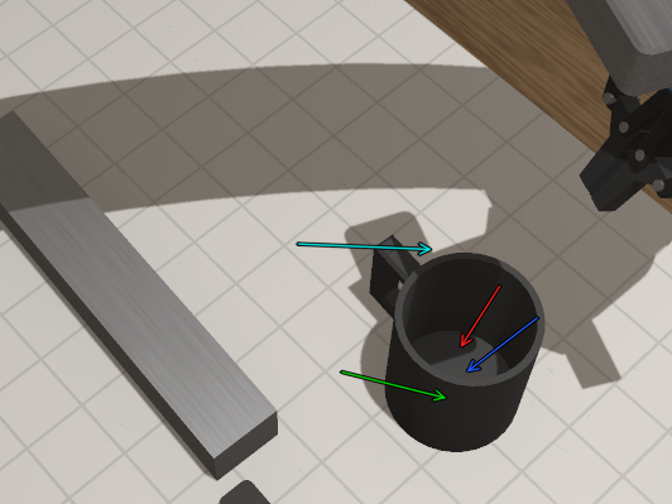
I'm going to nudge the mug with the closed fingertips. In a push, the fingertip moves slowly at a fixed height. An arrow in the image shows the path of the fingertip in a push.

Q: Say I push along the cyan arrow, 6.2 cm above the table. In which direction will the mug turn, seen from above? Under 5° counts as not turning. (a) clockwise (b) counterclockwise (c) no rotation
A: a
